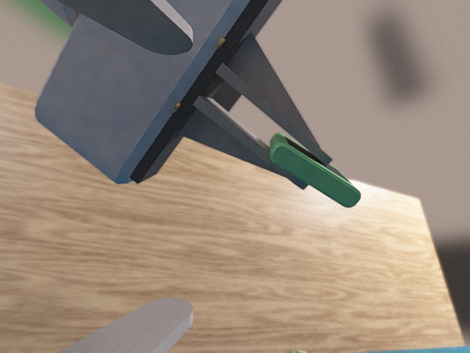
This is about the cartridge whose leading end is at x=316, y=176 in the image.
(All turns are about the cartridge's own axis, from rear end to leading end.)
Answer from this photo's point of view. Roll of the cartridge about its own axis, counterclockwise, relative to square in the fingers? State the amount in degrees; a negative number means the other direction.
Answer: 7
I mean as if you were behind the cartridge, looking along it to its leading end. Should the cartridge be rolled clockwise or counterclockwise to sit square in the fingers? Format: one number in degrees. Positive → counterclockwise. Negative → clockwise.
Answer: 7
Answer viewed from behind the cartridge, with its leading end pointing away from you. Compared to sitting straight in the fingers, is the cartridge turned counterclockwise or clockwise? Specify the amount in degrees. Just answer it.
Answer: 7° clockwise
